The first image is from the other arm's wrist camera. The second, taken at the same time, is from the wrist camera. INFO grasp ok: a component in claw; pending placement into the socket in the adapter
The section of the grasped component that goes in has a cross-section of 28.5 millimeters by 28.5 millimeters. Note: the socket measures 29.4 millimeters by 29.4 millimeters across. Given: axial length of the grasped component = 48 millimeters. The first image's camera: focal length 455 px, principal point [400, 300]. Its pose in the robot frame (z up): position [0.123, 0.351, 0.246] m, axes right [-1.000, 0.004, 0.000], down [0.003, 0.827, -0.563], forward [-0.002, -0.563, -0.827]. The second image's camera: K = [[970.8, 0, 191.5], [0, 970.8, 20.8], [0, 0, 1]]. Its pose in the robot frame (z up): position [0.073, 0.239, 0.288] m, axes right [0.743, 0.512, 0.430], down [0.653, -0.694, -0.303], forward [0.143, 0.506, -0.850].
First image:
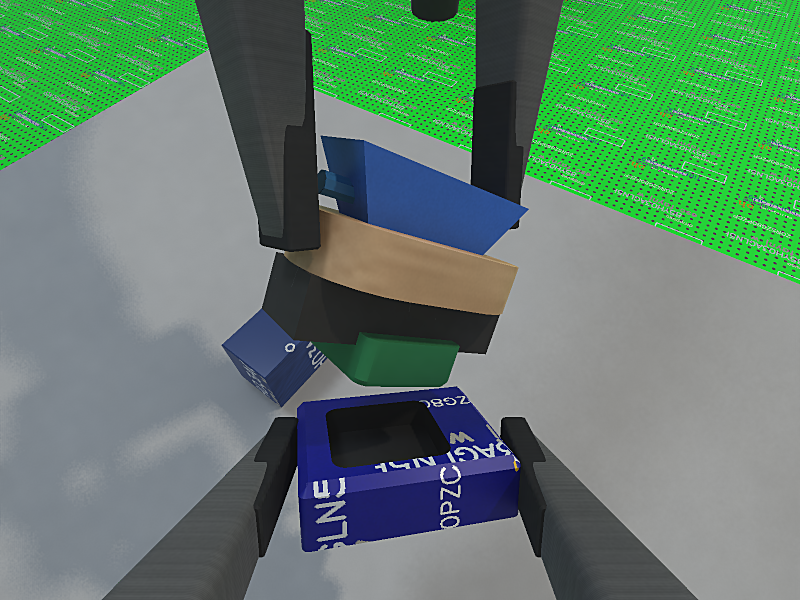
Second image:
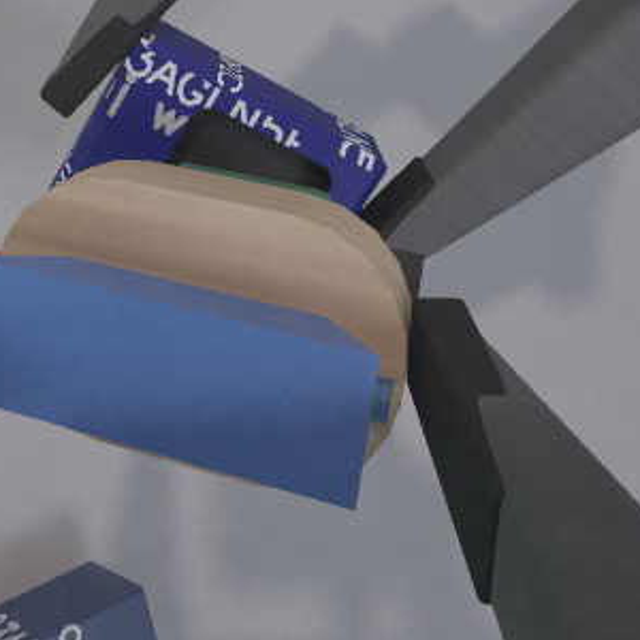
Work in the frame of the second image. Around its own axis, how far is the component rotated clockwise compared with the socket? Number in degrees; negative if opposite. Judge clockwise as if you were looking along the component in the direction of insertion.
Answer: -23.0

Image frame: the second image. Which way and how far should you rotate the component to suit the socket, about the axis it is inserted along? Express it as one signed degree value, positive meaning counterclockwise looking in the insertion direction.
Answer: -23.0°

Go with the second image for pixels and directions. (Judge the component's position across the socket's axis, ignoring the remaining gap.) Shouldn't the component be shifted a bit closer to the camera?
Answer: Yes

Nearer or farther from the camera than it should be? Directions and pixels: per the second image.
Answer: farther

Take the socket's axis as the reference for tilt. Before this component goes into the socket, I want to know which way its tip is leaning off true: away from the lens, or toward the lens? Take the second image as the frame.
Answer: Away from the lens

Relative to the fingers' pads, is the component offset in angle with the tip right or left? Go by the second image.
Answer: right

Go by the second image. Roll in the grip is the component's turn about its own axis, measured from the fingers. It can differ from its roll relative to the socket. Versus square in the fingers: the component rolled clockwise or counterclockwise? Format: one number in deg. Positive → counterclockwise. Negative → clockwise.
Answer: -6.3

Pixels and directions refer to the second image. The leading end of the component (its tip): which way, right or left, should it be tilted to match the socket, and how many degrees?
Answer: Left, 14.2°

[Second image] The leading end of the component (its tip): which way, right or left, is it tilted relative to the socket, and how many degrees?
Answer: Right, 14.2°

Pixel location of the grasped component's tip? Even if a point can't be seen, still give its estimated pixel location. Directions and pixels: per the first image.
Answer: [375, 362]

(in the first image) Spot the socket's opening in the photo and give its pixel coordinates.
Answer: [384, 429]

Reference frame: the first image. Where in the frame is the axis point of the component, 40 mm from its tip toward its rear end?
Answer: [423, 209]

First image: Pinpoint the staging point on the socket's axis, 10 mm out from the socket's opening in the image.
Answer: [383, 395]

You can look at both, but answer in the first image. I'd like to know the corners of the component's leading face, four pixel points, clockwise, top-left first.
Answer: [306, 338], [388, 344], [447, 386], [357, 386]

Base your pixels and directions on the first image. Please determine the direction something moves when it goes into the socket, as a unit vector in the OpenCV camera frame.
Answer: [0.00, 0.97, 0.24]

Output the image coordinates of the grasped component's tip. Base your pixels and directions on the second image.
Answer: [243, 256]

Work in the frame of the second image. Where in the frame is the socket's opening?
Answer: [231, 202]

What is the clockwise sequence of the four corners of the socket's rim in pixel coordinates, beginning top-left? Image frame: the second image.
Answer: [201, 100], [339, 175], [259, 299], [124, 228]

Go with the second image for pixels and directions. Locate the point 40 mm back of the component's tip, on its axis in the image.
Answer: [173, 350]

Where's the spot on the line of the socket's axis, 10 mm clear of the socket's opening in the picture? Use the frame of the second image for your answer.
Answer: [232, 225]

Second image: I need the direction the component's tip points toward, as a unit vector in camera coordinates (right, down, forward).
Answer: [0.27, -0.07, 0.96]

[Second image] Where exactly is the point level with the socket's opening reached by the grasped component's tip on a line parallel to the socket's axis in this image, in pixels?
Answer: [239, 207]

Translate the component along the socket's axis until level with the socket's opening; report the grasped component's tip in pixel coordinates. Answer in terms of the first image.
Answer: [376, 430]
